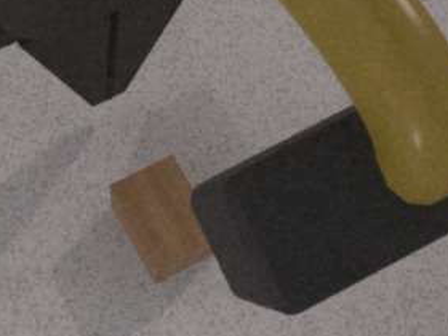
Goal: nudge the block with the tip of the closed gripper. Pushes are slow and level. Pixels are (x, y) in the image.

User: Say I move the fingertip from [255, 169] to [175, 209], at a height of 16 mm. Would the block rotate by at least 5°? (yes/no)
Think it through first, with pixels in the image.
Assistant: In the image, it goes mostly left.
The center of mass is at [163, 220]. Projected to the push's height, it's at [164, 215].
The push's line passes through the center of mass.
Pushing left, through the center of mass, slides it with almost no turn.
Answer: no
